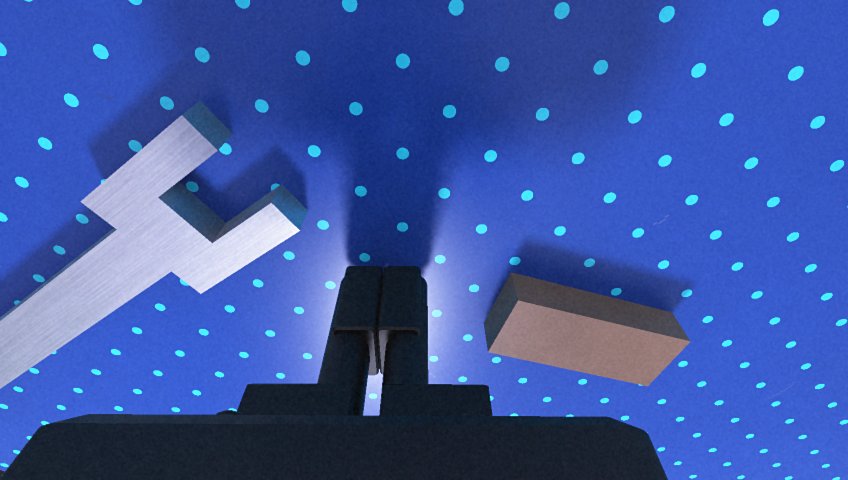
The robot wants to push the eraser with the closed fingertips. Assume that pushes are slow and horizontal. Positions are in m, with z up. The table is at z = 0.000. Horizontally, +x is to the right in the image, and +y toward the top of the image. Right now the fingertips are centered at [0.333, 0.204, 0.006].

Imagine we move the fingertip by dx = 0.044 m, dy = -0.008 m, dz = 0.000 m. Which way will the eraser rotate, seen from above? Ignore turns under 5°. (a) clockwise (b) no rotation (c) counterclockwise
a

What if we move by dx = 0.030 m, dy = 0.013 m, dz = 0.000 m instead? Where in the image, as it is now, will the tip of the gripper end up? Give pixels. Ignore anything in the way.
[502, 249]
